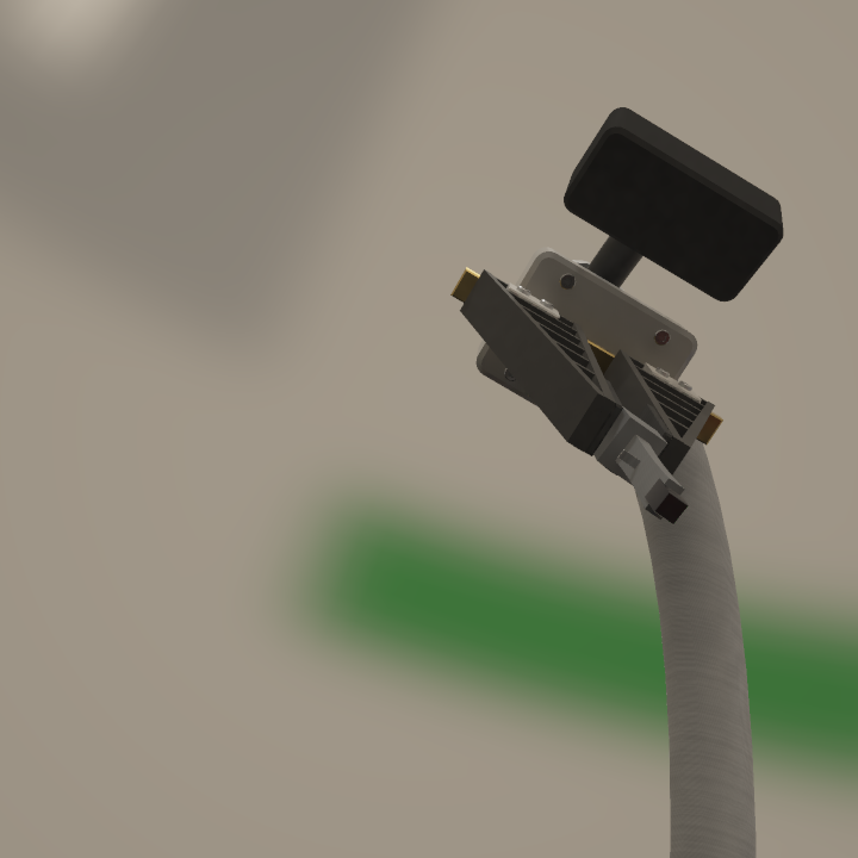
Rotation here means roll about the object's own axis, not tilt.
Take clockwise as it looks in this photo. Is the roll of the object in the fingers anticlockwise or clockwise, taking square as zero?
Clockwise
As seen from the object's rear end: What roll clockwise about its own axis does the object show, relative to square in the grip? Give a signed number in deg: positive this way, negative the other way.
-5
